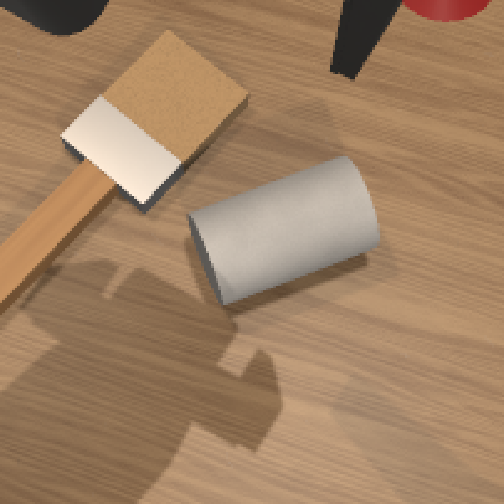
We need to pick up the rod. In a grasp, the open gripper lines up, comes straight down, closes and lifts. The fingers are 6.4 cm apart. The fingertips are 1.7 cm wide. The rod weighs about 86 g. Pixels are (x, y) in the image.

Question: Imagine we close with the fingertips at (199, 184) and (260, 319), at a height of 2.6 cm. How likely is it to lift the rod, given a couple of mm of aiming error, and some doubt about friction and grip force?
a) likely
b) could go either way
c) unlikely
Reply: b
